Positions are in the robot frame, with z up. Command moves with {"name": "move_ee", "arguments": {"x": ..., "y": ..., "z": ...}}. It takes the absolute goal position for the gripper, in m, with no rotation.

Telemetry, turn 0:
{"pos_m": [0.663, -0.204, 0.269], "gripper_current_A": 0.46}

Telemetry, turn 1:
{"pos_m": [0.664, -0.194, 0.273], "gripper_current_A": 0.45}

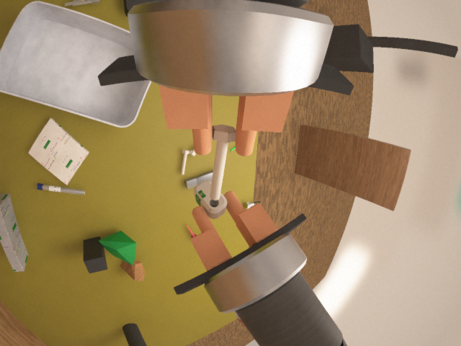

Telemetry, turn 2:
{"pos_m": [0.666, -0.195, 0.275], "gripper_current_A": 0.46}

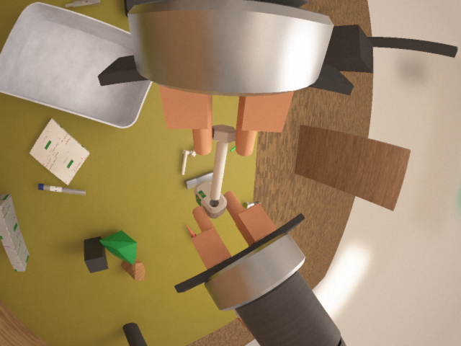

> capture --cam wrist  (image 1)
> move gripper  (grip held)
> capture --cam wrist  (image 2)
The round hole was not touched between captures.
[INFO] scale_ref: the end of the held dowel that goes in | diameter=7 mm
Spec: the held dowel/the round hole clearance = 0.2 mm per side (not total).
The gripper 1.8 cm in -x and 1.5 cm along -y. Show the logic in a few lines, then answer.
Now at [0.666, -0.195, 0.275]
Move by [-0.018, -0.015, 0.000]
x: 0.666 - 0.018 = 0.648
y: -0.195 - 0.015 = -0.210
z: 0.275 + 0.000 = 0.275
=> {"name": "move_ee", "arguments": {"x": 0.648, "y": -0.210, "z": 0.275}}
